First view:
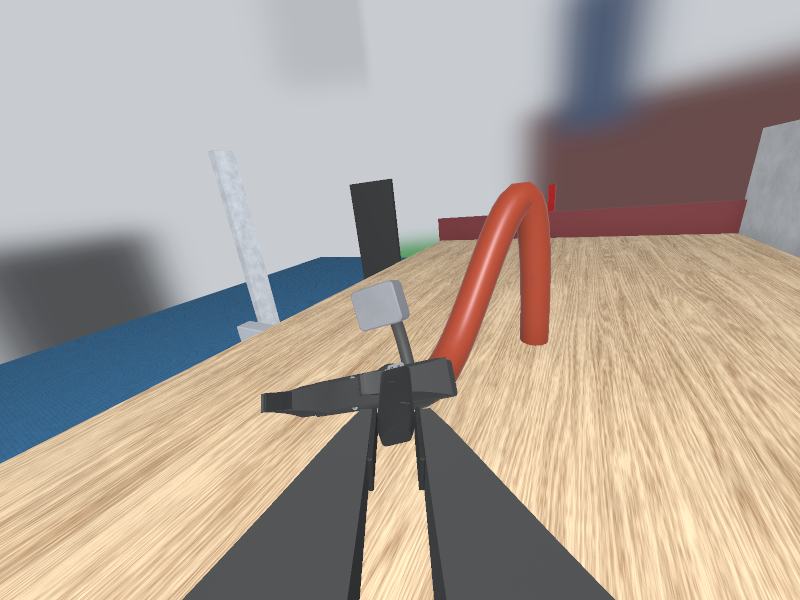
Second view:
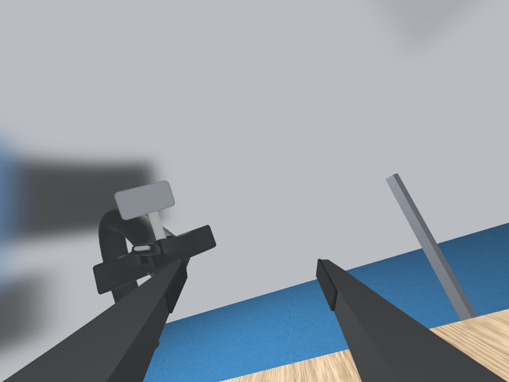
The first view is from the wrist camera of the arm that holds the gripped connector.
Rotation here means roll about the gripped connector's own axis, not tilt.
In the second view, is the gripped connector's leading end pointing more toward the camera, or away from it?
Toward
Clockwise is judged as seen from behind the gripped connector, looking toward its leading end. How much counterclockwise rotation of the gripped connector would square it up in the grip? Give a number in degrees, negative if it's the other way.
-16
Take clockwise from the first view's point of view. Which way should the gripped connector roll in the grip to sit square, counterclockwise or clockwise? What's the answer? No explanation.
Clockwise
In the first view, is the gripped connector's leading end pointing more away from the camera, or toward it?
Away
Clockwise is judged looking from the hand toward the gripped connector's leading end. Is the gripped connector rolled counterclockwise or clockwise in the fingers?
Counterclockwise
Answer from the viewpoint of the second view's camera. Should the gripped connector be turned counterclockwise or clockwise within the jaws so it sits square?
Counterclockwise
